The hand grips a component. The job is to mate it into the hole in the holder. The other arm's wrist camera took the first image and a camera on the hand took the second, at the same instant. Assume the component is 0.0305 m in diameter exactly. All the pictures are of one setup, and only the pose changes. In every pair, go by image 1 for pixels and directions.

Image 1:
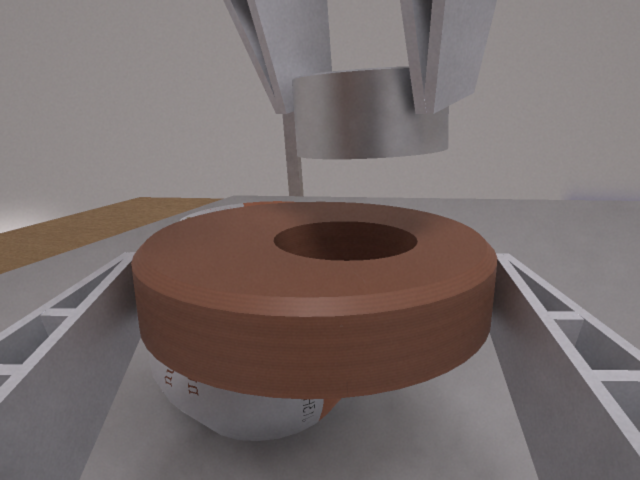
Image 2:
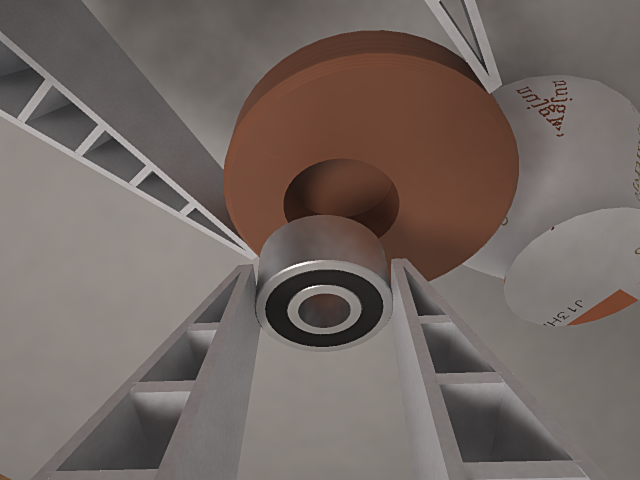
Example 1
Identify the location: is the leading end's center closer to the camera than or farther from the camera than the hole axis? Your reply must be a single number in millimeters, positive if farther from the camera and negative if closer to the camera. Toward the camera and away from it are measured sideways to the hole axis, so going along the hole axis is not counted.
-1.2
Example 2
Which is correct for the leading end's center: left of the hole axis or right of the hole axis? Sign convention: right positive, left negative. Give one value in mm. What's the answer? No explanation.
5.3

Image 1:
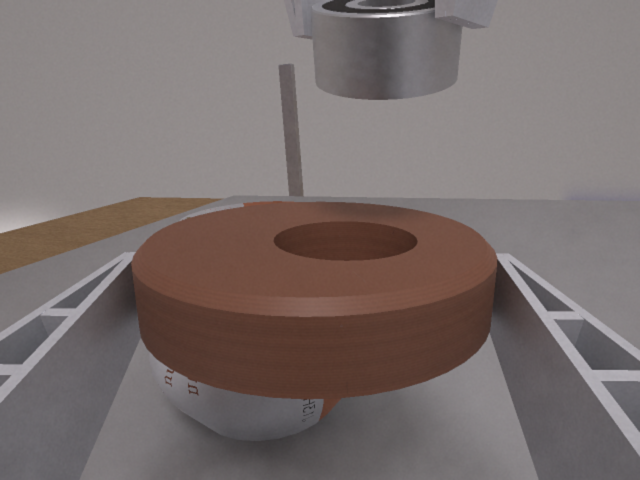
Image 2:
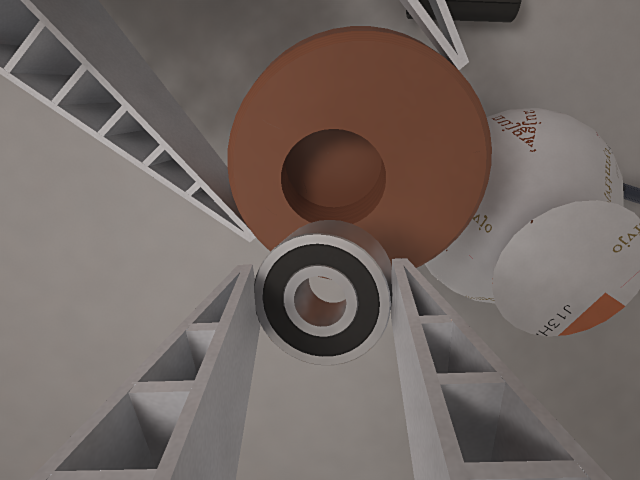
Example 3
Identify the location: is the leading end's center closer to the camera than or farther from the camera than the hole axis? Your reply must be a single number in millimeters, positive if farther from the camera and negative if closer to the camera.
9.8
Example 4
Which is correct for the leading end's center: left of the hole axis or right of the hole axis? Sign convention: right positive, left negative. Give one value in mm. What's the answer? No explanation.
8.1

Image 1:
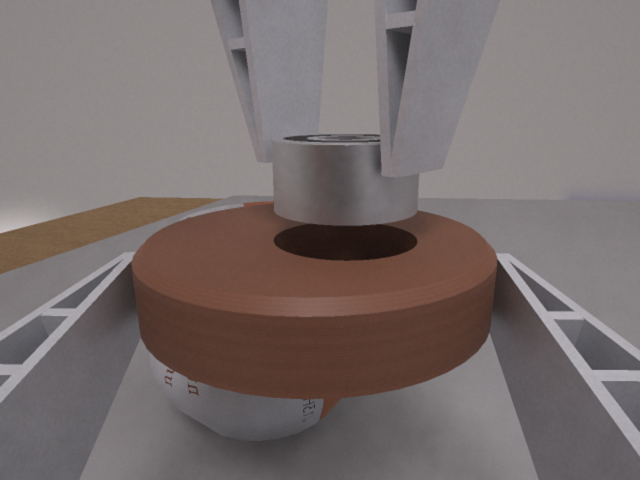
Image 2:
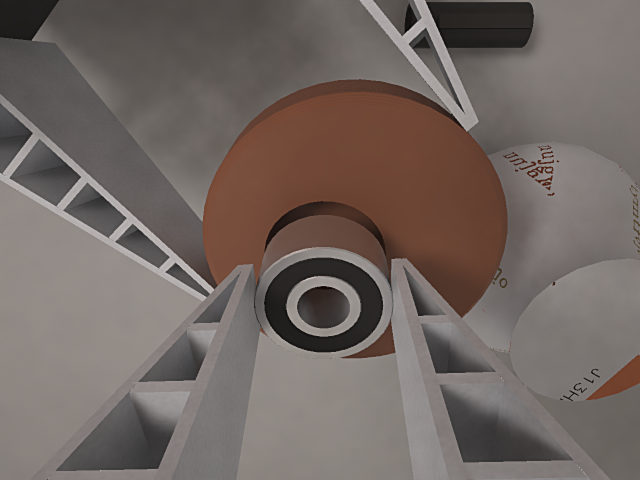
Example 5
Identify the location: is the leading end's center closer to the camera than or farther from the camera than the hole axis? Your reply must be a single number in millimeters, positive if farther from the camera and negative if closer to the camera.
0.0
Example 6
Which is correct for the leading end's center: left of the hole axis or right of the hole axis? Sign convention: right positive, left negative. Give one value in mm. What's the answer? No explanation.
0.0

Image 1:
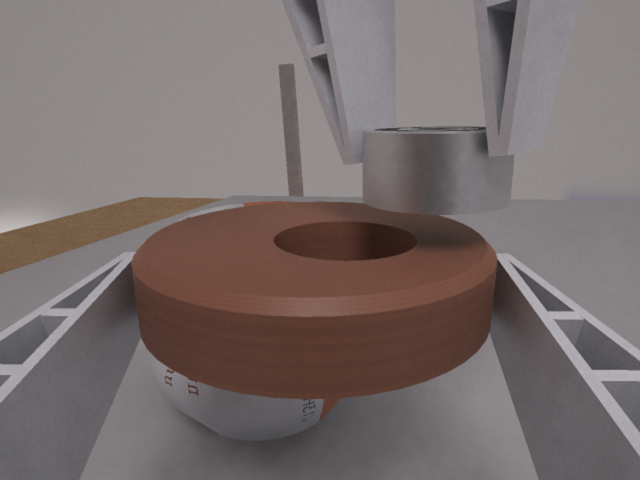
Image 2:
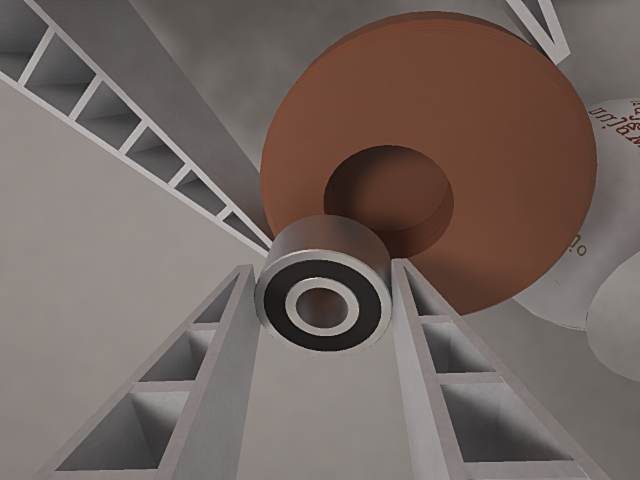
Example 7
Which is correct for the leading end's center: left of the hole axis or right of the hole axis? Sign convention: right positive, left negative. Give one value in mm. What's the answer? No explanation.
18.8

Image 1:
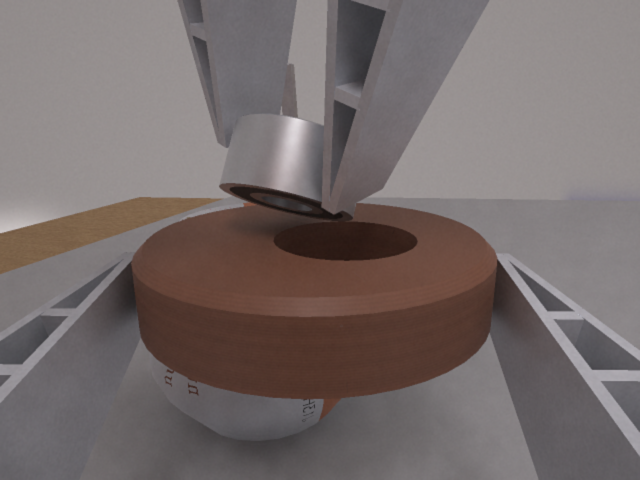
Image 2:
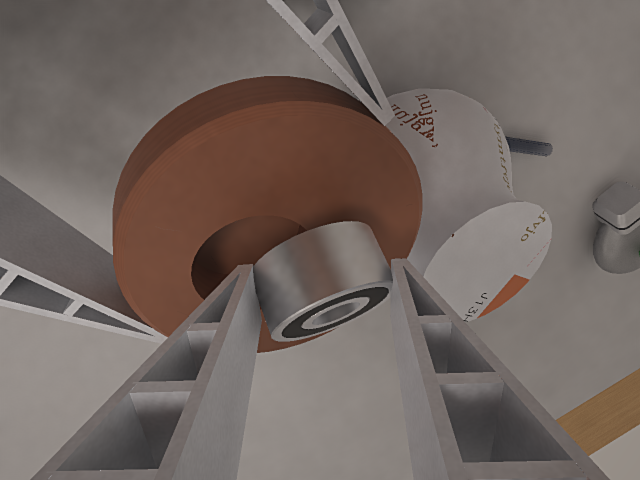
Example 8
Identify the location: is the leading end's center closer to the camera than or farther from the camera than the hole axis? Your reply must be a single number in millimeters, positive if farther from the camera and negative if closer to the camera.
4.7
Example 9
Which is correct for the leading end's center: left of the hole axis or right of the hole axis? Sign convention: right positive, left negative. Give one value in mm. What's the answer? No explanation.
-12.9

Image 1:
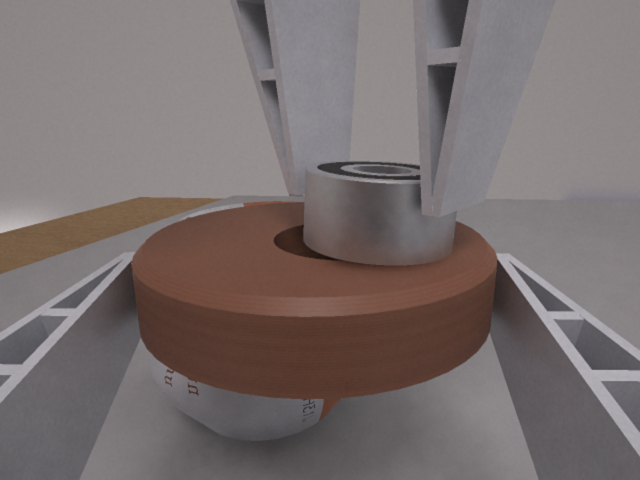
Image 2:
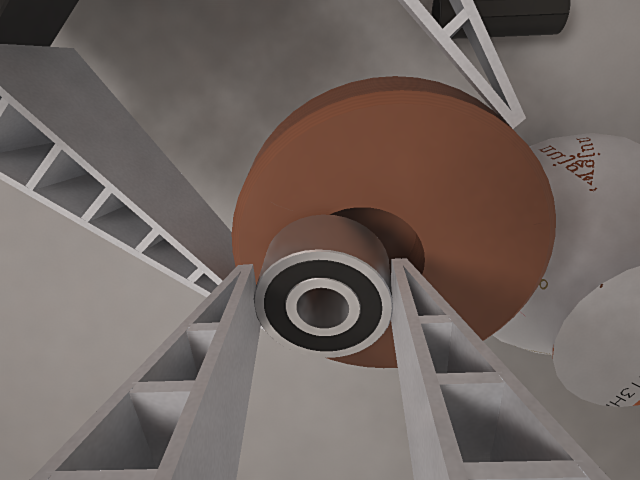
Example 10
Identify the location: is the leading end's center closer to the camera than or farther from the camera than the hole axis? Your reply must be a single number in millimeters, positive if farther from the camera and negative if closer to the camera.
-4.8
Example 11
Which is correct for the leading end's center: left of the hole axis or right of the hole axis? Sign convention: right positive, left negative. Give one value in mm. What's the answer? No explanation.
6.7
